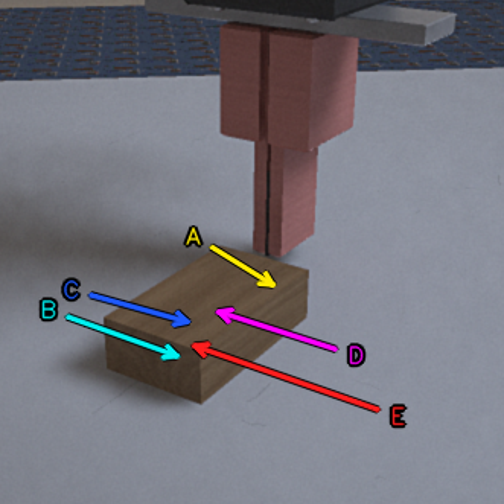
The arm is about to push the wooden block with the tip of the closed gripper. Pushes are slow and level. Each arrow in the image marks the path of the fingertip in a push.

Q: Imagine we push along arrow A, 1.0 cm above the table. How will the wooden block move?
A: It slides, and turns clockwise by about 40° (seen from above).
